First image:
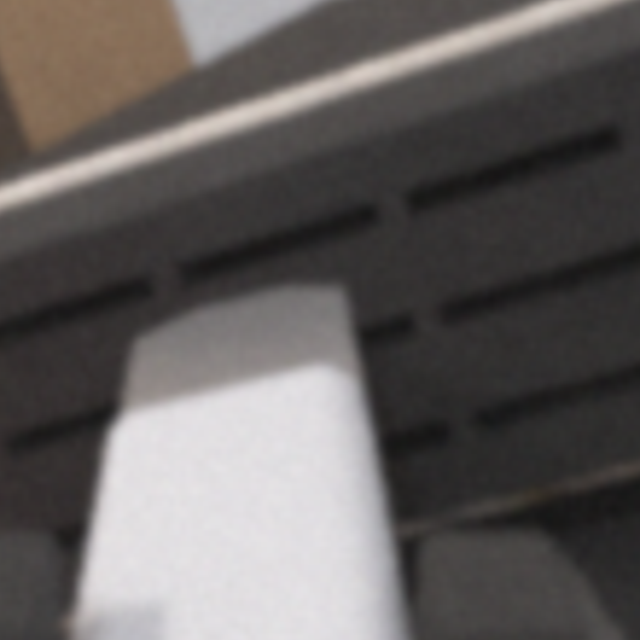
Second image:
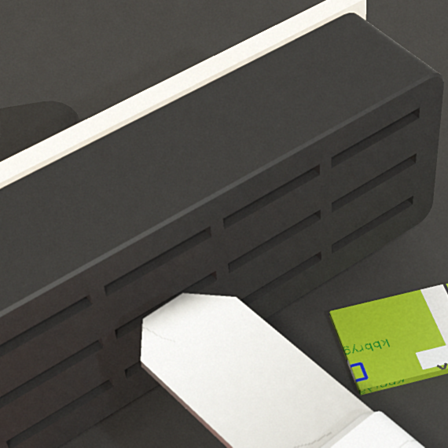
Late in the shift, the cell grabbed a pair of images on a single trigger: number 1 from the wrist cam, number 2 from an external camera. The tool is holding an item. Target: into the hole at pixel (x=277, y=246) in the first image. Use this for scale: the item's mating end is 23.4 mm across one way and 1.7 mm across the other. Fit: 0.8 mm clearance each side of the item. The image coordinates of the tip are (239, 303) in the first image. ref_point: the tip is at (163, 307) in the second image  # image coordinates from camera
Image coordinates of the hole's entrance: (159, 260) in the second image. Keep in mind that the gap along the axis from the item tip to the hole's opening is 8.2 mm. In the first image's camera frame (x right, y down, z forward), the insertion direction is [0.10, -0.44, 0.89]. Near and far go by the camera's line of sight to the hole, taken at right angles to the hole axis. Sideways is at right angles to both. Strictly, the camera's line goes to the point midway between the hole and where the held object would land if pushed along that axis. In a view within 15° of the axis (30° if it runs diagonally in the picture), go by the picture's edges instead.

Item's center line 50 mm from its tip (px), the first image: (239, 457)
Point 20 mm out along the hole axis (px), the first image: (260, 298)
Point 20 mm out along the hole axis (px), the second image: (216, 324)
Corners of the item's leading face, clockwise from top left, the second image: (143, 319), (182, 293), (183, 296), (143, 321)
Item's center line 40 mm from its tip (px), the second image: (308, 435)
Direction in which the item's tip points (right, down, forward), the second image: [-0.68, -0.52, 0.52]
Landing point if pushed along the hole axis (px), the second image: (140, 281)
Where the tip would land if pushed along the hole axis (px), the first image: (247, 281)
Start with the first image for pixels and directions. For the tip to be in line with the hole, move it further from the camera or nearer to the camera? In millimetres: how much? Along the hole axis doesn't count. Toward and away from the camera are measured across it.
Nearer, 5 mm
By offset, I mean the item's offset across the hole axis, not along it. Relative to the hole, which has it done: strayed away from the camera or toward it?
away
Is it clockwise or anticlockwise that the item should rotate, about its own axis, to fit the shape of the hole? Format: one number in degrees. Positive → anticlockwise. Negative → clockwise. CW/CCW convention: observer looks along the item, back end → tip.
5
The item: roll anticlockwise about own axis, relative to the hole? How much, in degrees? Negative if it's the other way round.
-5
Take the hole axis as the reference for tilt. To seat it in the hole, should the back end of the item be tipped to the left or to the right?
left
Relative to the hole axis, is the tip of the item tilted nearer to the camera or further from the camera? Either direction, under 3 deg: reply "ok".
Further
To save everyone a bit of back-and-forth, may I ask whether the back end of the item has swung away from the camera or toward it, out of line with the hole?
Toward
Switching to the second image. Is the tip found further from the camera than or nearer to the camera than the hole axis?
Further
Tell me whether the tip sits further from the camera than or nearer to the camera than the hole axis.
Further
